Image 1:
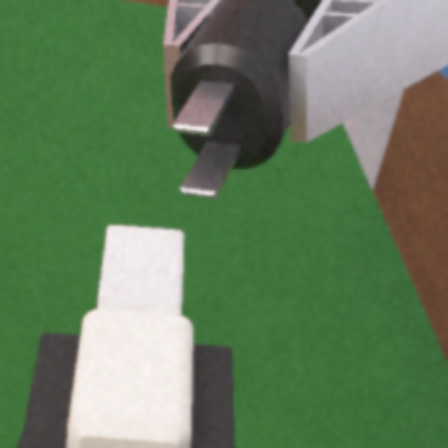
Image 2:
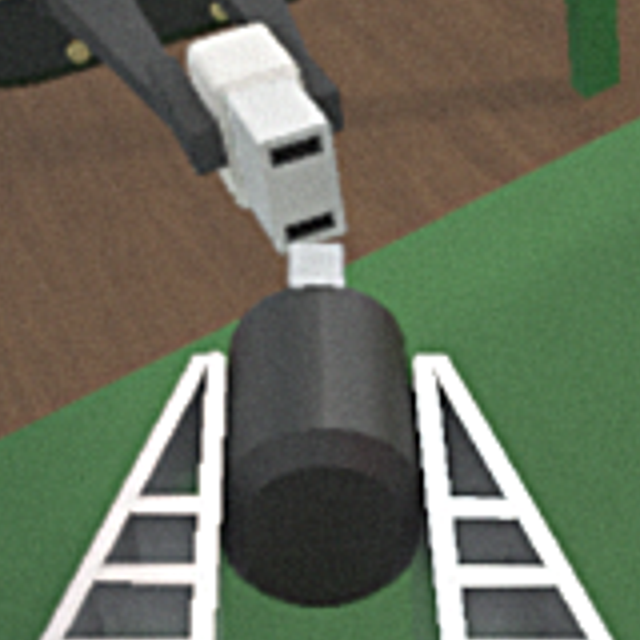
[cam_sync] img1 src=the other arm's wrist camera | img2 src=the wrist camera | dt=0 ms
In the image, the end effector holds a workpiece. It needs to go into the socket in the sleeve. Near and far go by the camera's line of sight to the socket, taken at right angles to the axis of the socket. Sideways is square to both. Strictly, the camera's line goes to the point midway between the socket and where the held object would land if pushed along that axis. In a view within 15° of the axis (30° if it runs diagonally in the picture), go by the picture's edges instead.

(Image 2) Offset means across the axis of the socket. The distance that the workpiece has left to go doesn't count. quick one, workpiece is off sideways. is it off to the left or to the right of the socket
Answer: to the left
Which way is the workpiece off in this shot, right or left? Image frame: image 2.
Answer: It's off to the left.
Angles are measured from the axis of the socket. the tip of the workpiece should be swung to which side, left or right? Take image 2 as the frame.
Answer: left
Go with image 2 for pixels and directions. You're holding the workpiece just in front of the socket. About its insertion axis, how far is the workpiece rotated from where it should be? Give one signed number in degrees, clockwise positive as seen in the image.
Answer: +10°
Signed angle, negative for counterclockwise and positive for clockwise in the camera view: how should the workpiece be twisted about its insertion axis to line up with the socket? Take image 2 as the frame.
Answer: -10°
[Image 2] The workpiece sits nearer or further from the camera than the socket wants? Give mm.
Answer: Nearer, 4 mm.
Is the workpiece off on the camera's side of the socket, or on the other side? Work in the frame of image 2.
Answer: the camera's side
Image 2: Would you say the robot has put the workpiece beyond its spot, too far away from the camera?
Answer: No
